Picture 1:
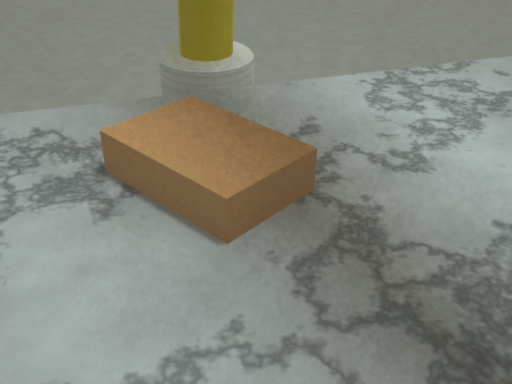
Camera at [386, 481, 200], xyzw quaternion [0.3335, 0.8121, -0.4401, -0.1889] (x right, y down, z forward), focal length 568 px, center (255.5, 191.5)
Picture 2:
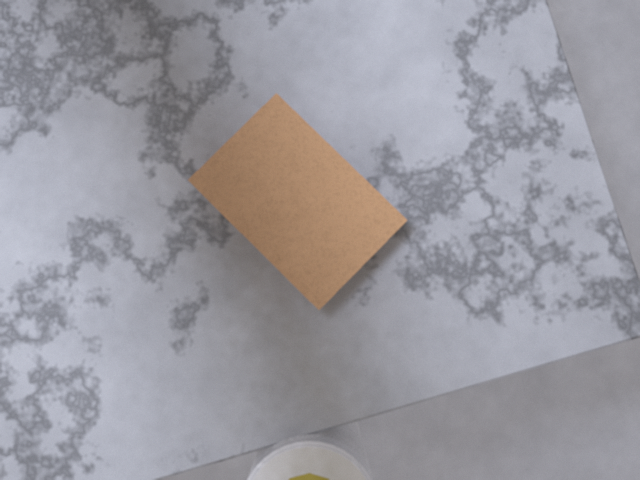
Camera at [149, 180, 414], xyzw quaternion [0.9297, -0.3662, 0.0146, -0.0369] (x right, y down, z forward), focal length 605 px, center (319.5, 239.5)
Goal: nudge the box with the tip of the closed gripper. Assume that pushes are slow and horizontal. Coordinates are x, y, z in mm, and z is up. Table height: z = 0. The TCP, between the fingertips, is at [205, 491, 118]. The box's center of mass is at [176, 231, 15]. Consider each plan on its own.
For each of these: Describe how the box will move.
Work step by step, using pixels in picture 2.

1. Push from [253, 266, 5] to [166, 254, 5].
Center of mass: [298, 203]
Path: [344, 93] to [263, 190]
Looking along the push, its line passes 25 mm right of the center of mass.
Pushing on the right turns it counterclockwise.
Answer: It slides, and turns counterclockwise by about 35° (seen from above).

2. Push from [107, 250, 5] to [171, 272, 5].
Center of mass: [298, 203]
Path: [204, 254] to [251, 167]
Looking along the push, its line passes 41 mm left of the center of mass.
Pushing on the left turns it clockwise.
Answer: It slides, and turns clockwise by about 30° (seen from above).

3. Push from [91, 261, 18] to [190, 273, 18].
Center of mass: [298, 203]
Path: [171, 258] to [269, 142]
Looking along the push, its line passes 41 mm left of the center of mass.
Pushing on the left turns it clockwise.
Answer: It slides, and turns clockwise by about 45° (seen from above).

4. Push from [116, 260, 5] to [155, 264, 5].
Center of mass: [298, 203]
Path: [203, 234] to [242, 191]
Looking along the push, its line passes 36 mm left of the center of mass.
Pushing on the left turns it clockwise.
Answer: It slides, and turns clockwise by about 15° (seen from above).
